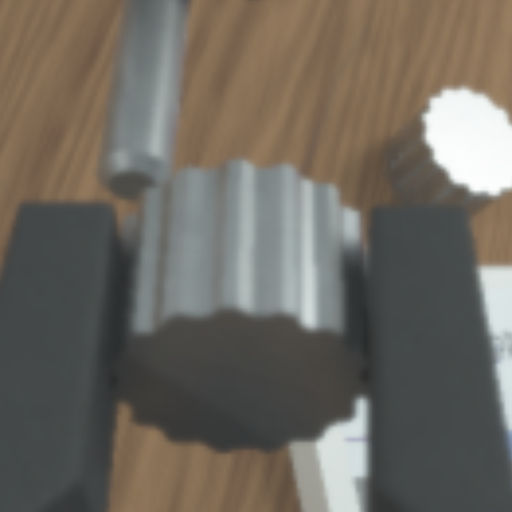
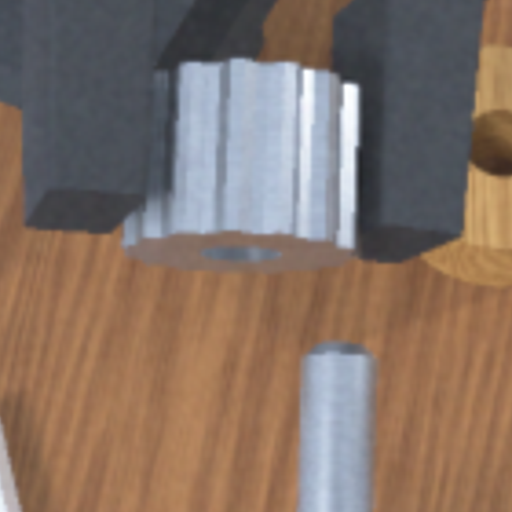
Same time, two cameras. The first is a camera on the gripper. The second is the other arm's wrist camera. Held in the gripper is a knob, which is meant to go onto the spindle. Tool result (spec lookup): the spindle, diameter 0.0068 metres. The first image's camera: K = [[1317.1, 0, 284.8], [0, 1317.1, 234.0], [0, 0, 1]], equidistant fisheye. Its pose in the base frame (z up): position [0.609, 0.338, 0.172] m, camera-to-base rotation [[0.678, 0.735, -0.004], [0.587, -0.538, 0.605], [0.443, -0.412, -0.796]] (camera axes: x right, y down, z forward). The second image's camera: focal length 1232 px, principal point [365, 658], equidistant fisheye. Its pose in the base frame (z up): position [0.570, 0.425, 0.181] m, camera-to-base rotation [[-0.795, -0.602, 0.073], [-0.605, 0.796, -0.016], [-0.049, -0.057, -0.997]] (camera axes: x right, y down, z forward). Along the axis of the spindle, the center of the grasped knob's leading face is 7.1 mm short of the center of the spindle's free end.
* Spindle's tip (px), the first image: [132, 186]
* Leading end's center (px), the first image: [242, 243]
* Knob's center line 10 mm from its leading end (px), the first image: [240, 340]
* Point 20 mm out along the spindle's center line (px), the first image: [110, 379]
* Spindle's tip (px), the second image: [340, 345]
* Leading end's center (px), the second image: [240, 254]
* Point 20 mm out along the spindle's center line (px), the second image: [347, 133]
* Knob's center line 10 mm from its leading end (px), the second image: [244, 143]
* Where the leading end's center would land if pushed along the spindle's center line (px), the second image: [237, 334]
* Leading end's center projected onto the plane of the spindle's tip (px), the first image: [246, 178]

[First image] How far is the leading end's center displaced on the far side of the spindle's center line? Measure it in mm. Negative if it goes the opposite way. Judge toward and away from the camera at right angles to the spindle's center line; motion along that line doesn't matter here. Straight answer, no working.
-2.4

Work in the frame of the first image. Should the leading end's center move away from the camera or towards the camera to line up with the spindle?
Away
